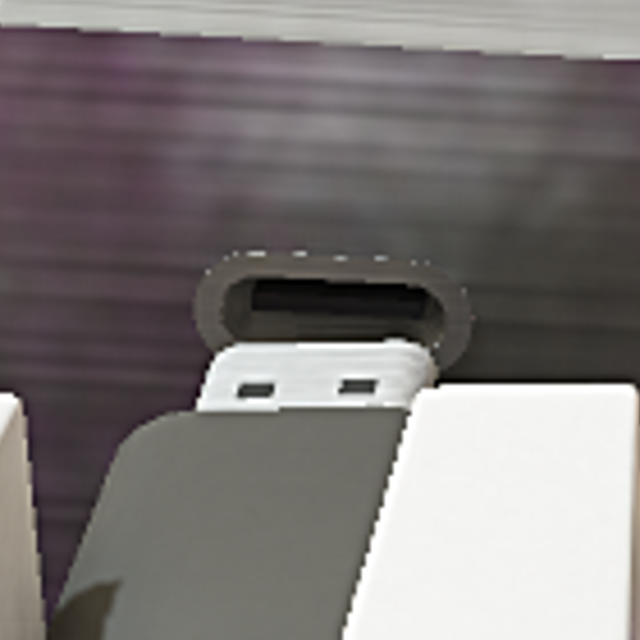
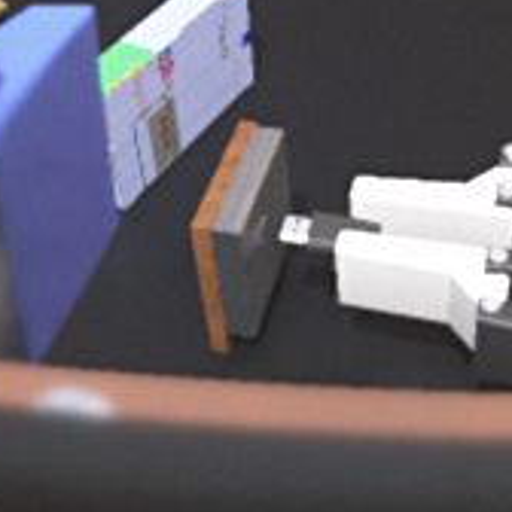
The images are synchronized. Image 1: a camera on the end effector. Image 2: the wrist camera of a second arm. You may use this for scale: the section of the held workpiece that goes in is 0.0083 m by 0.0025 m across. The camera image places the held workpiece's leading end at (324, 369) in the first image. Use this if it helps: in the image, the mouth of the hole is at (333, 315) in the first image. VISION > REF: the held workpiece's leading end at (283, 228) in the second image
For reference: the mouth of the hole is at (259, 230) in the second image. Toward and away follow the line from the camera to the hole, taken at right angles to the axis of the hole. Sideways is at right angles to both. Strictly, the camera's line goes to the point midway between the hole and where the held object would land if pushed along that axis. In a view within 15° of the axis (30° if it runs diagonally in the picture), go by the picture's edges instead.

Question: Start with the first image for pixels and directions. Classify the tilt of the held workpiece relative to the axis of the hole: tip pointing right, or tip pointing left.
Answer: left

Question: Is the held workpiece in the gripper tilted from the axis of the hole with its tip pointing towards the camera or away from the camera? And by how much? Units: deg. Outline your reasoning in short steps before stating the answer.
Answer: If it were straight, the held workpiece would be seen about 30° from end-on
It's seen about 33° from end-on
Its rear end leans 33 - 30 = 3° away from the camera, so its tip points towards the camera
So: 3° towards

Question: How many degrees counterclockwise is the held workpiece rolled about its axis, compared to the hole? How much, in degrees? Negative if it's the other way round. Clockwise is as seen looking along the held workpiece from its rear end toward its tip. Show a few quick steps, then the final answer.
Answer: Across its tip, its midline runs from (212, 372) to (435, 366)
Matched to the hole, that would run from (212, 364) to (435, 374)
So it's rolled about 5° counterclockwise
So: 5

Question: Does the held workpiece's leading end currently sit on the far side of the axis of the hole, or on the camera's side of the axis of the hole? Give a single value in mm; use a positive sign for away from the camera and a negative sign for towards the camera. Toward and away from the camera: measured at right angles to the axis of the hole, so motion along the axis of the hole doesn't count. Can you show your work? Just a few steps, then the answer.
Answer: The first image: tip at (324, 369), hole at (333, 315)
The second image: tip at (283, 228), hole at (259, 230)
Let g be the gap along the axis, d the offset away from the first image's camera, and s the offset to the right in the first image
s ≈ 0.4 mm
In the first image it looks 1.9 mm out along the axis: 0.49 g + 0.87 d = 1.9
In the second image it looks 6.3 mm out along the axis: 0.97 g + 0.11 d + 0.22 s = 6.3
Solving: g = 6.6 mm, d = -1.5 mm
So: -1.5
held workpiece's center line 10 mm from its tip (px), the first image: (278, 529)
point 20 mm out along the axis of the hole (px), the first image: (225, 603)
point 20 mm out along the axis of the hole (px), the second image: (333, 240)
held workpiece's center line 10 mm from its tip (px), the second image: (321, 233)
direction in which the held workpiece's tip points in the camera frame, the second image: [-0.99, -0.13, 0.04]
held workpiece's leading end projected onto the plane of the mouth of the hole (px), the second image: (259, 225)
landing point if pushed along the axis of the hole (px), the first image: (354, 287)

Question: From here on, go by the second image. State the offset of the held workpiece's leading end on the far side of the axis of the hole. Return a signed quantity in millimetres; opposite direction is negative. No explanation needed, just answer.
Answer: -0.3
